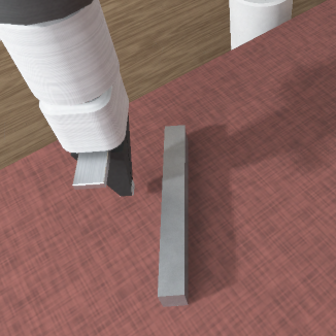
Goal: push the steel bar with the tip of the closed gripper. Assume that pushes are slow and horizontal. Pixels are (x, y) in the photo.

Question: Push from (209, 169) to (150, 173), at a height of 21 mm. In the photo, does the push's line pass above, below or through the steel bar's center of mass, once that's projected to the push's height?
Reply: Above it

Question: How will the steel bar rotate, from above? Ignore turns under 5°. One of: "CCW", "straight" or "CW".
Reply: CCW
